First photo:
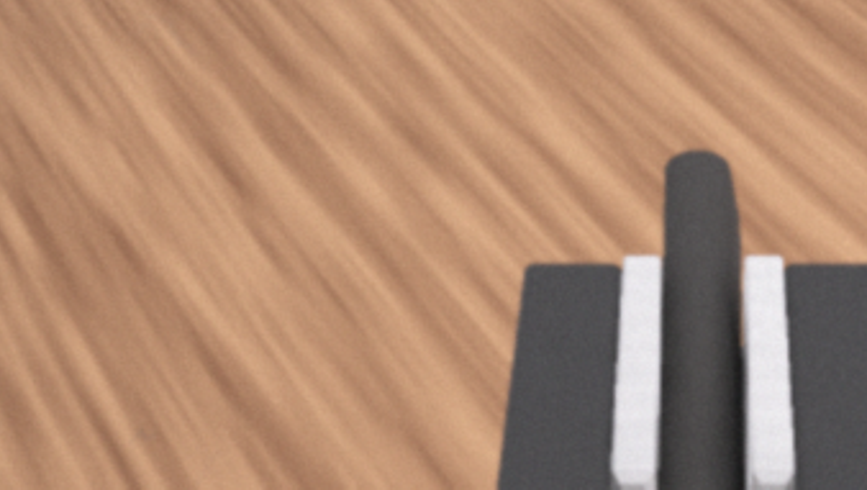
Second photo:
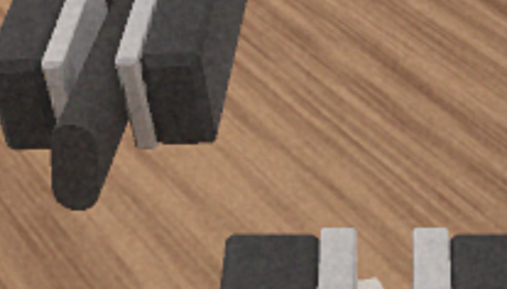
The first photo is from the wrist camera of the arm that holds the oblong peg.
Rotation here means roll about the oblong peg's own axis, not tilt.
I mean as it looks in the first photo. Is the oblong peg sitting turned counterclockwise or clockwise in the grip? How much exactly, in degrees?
8° counterclockwise
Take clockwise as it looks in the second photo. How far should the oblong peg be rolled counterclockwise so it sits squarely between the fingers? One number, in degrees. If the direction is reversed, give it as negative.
+8
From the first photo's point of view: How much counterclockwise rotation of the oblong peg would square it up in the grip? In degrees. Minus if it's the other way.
-8
